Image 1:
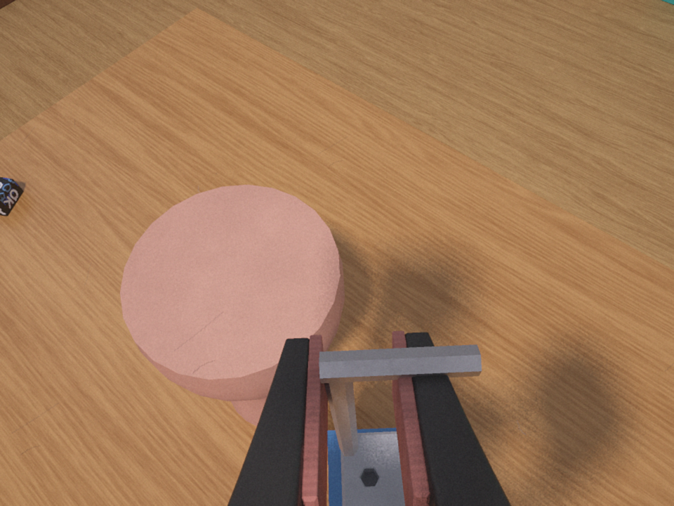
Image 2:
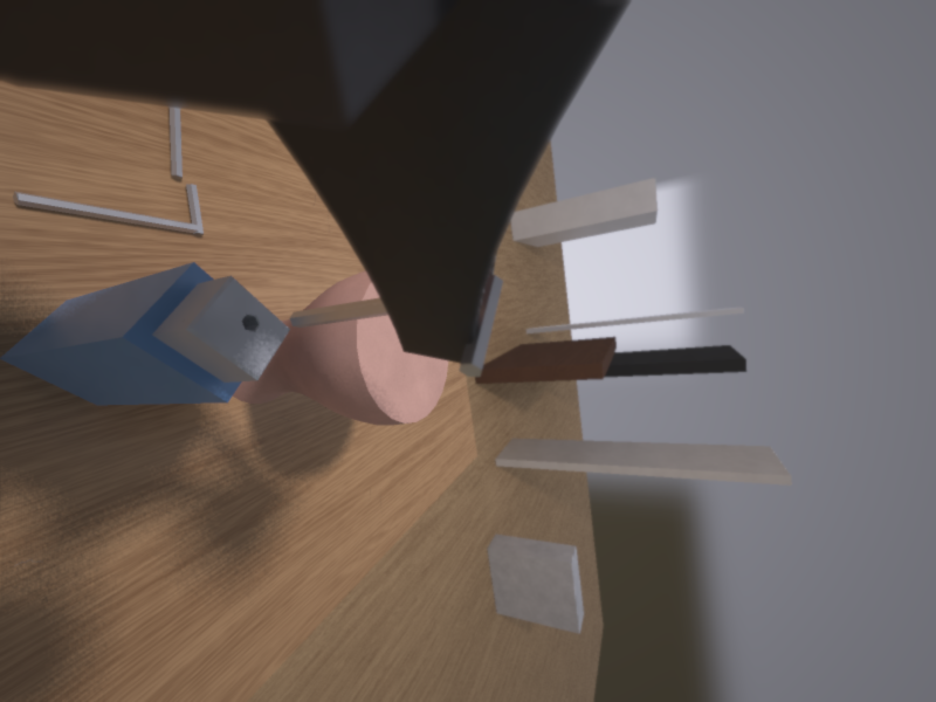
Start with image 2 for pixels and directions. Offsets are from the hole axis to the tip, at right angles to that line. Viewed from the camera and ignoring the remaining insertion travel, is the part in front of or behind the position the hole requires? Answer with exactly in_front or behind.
behind
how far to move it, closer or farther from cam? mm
closer, 8.7 mm
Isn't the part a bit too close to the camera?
No
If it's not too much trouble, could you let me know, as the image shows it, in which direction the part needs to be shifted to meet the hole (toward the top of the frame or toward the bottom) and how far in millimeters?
Toward the top of the frame, 1.4 mm
